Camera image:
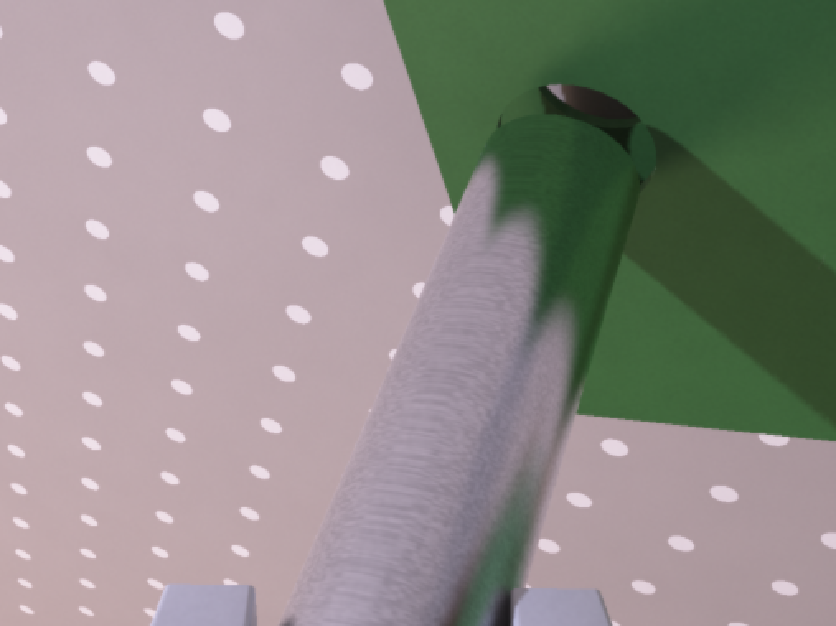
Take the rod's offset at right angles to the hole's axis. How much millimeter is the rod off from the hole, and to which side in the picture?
0.7 mm to the left
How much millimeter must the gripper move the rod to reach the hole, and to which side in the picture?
0.7 mm to the right
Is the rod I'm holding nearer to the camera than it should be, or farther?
It's nearer than it should be.
